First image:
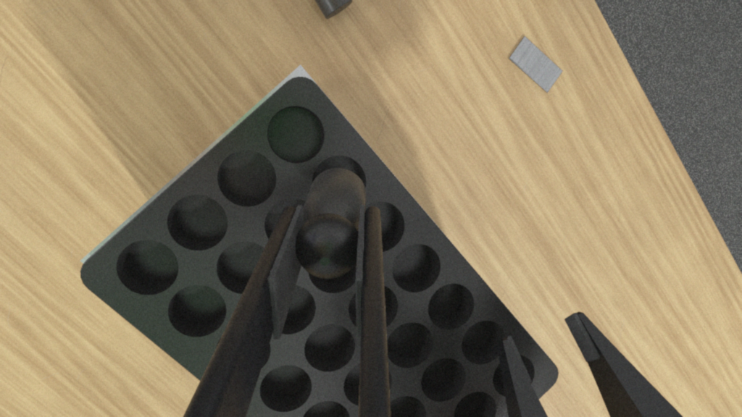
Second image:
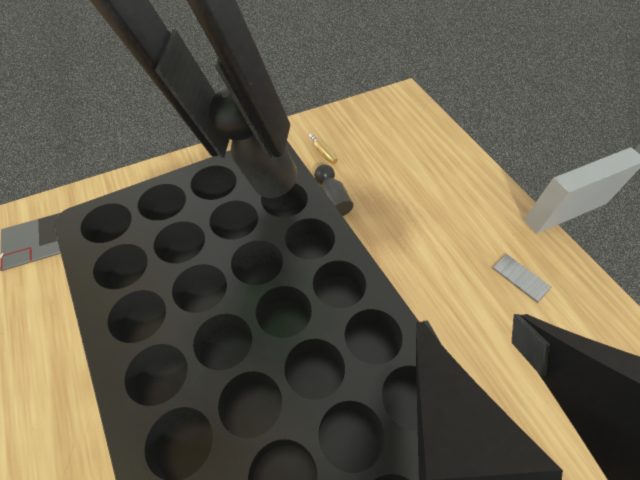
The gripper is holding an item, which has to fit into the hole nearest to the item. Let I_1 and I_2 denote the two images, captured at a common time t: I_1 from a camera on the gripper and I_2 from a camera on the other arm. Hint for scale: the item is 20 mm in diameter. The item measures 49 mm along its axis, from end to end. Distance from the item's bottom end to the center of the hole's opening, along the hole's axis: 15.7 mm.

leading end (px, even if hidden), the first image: [338, 194]
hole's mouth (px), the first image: [339, 182]
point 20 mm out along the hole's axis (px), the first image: [347, 189]
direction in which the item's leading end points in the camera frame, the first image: [0.00, -0.38, 0.93]
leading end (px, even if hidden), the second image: [275, 177]
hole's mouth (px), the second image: [284, 198]
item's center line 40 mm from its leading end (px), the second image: [237, 114]
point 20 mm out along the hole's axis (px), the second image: [281, 168]
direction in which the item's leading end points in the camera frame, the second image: [0.23, 0.41, 0.88]
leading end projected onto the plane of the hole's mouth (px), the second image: [277, 201]
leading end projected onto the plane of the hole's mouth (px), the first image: [332, 188]

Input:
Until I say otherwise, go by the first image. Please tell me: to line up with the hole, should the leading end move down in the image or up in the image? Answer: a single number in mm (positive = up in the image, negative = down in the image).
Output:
2.1

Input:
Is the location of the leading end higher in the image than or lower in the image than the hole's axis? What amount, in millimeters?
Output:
lower, 2.1 mm

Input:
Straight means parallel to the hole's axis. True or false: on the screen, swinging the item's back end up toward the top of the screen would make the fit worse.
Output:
False

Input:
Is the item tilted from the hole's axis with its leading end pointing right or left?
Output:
right

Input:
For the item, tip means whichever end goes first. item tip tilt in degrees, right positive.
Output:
12

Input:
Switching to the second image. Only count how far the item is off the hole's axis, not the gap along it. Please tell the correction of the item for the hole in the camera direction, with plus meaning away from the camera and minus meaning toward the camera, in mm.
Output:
+1.2 mm
